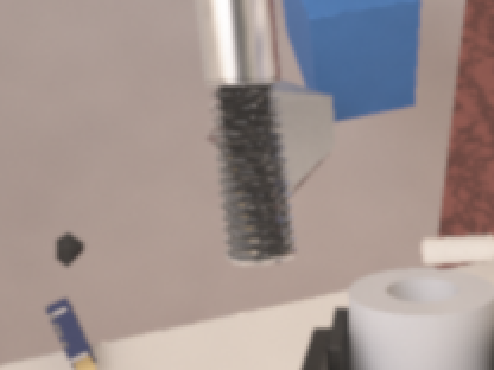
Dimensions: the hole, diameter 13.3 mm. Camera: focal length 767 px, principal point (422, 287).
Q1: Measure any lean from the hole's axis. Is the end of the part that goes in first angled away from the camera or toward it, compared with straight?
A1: toward

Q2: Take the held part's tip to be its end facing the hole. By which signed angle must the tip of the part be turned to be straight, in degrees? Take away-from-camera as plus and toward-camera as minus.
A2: +3°

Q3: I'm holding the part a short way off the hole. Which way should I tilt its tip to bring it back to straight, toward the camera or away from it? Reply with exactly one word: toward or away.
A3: away

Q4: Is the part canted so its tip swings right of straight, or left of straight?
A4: Right

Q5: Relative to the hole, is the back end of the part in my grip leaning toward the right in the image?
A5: No

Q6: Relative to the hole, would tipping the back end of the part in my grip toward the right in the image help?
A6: Yes

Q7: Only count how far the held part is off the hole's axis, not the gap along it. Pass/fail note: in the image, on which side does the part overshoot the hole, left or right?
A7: Left

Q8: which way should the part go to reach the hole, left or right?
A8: right

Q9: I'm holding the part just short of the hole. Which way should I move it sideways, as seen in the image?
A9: Right.

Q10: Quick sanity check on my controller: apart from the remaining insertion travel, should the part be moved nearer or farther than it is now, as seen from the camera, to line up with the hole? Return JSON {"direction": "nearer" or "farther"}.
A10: {"direction": "farther"}
